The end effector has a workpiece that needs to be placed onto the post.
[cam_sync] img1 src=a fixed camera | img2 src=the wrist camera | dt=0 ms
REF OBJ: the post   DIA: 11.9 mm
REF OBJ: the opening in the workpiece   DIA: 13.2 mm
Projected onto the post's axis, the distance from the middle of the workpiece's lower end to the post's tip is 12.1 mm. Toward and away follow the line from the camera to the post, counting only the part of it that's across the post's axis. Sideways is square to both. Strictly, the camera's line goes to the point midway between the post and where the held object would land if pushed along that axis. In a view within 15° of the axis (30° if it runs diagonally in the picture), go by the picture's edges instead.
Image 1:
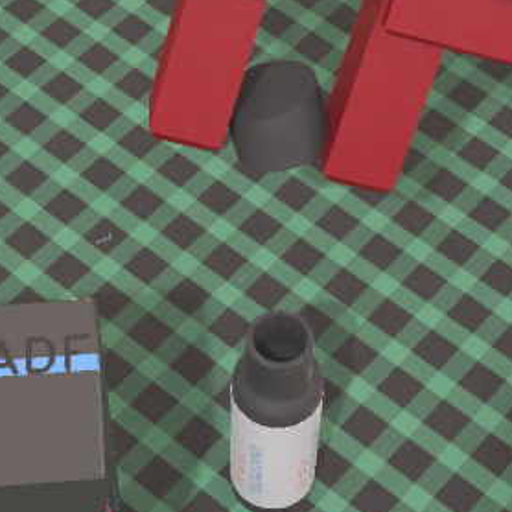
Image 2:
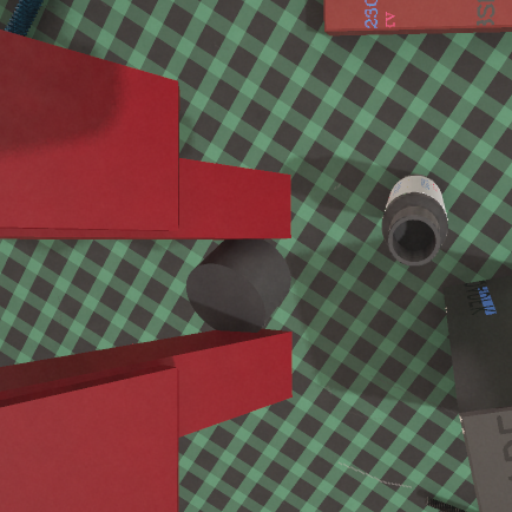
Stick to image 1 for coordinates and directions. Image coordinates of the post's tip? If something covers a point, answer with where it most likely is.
(280, 338)
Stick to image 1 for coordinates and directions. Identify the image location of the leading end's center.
(283, 142)
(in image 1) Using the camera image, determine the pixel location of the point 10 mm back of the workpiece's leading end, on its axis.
(270, 96)
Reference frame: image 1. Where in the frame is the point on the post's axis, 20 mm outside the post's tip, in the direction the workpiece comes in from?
(283, 273)
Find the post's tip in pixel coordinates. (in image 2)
(413, 241)
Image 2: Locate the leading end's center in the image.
(254, 268)
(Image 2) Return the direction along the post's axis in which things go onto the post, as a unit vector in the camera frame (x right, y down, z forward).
[0.11, -0.21, 0.97]
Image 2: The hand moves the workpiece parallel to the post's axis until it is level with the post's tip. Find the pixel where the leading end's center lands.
(269, 253)
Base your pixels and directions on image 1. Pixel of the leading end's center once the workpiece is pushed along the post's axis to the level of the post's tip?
(281, 183)
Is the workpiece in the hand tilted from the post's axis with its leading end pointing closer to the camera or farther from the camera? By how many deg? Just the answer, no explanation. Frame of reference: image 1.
closer, 14.8°
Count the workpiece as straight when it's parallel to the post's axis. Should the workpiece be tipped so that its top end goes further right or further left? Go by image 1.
right
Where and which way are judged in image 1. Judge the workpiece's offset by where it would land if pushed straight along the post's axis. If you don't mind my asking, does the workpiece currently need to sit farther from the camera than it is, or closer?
closer
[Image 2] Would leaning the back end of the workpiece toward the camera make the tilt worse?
No
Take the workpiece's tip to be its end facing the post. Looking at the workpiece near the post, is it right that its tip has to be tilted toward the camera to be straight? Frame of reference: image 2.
No
